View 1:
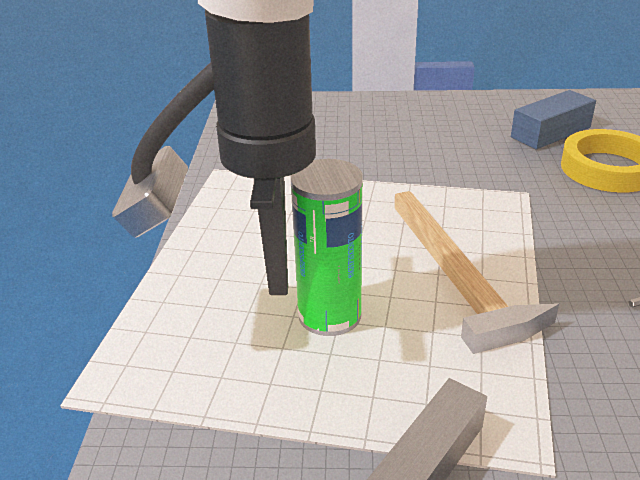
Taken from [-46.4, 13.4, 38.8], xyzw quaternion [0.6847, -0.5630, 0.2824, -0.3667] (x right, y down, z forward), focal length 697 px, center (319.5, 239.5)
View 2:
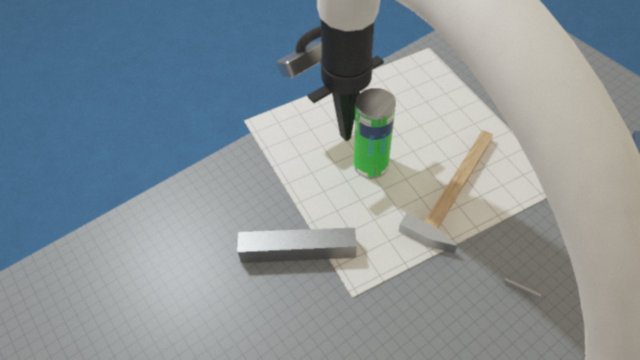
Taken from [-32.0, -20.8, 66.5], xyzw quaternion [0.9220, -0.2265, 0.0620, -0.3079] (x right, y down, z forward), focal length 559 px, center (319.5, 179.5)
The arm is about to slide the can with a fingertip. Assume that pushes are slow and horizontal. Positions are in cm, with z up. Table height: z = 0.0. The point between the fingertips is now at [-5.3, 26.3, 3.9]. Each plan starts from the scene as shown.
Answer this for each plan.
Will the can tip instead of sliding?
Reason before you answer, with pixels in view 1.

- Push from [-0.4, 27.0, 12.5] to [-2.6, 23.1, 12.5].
Center of mass: [328, 250]
Path: [280, 166] to [323, 184]
The push is 12.5 cm up, and the edge of the base is 2.6 cm past the center of mass.
Tipping takes table friction over about 0.2, and most tables have more.
Answer: Yes.

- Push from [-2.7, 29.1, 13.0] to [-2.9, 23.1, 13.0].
Center of mass: [328, 250]
Path: [244, 173] to [322, 180]
The push is 13.0 cm up, and the edge of the base is 2.6 cm past the center of mass.
Tipping takes table friction over about 0.2, and most tables have more.
Answer: Yes.
